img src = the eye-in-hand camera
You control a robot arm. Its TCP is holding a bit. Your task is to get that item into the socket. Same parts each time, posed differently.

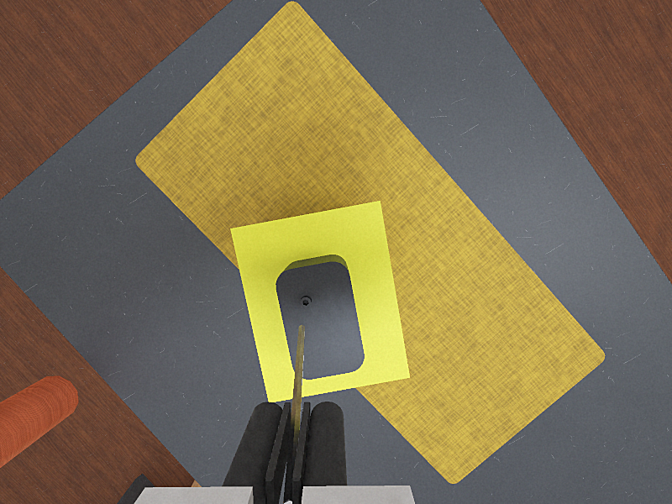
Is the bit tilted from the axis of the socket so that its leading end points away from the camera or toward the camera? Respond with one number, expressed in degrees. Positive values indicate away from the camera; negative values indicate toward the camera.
-8

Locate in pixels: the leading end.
(301, 327)

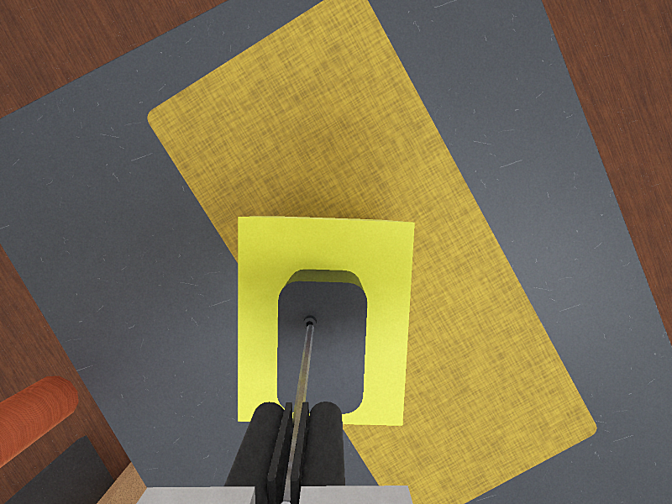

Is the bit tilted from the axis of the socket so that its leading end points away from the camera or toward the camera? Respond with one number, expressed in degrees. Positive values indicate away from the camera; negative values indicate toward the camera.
-10

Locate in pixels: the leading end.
(310, 327)

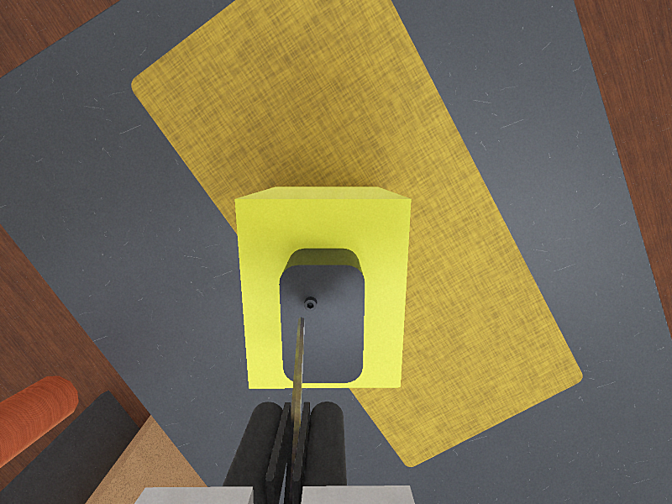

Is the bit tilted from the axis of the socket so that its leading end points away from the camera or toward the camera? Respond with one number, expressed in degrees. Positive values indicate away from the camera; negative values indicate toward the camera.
-5

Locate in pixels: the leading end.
(301, 319)

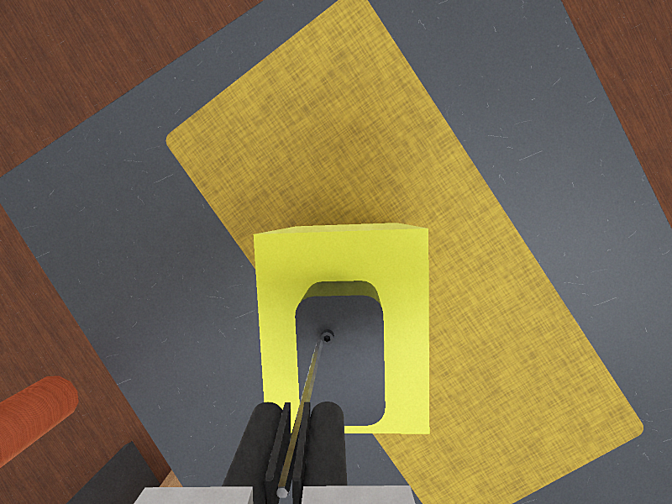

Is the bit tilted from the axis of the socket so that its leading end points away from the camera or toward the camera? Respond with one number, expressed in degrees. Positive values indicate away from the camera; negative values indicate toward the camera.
-2

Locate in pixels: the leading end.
(319, 342)

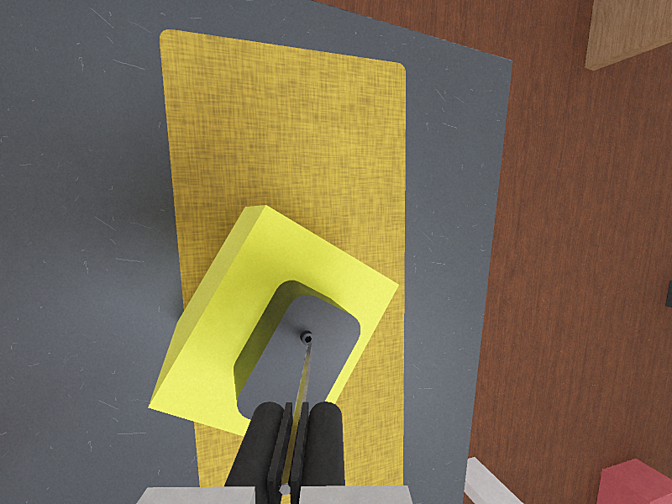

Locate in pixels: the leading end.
(310, 345)

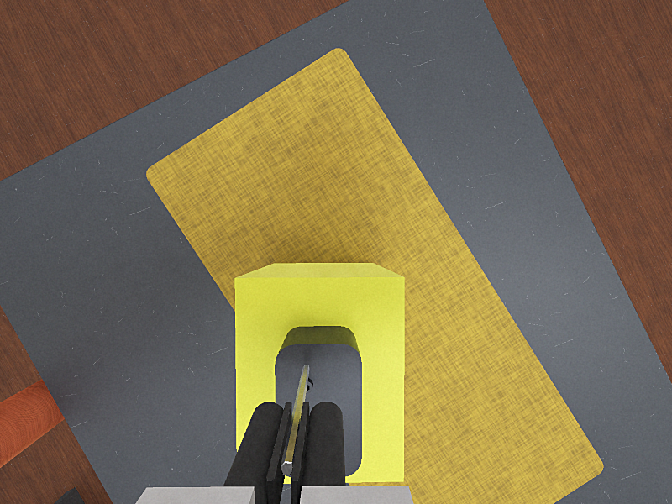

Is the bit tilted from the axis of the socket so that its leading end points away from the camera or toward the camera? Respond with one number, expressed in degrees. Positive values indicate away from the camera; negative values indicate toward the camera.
6

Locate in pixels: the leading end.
(306, 367)

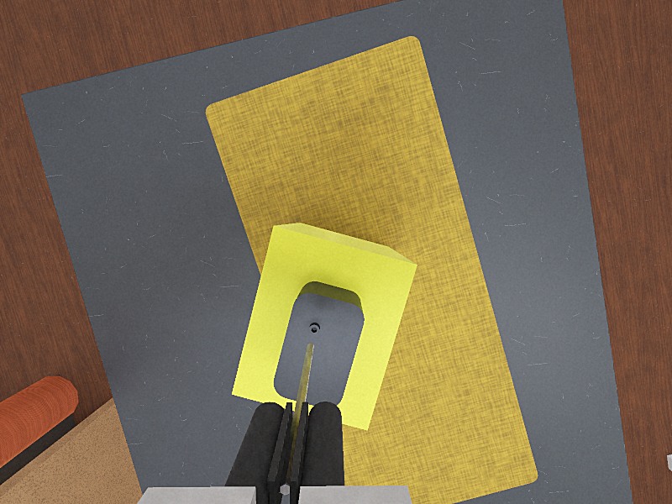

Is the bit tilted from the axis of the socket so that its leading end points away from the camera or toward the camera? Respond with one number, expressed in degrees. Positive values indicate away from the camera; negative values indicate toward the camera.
0

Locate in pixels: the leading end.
(310, 345)

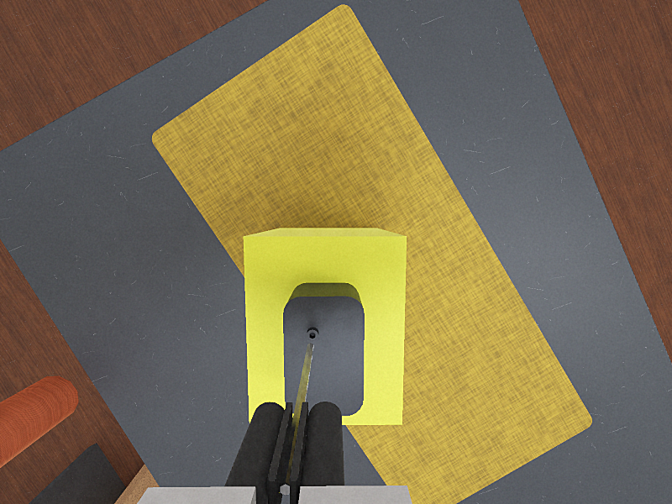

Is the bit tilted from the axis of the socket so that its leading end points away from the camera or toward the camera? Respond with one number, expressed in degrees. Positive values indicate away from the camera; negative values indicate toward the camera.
0

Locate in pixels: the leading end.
(310, 345)
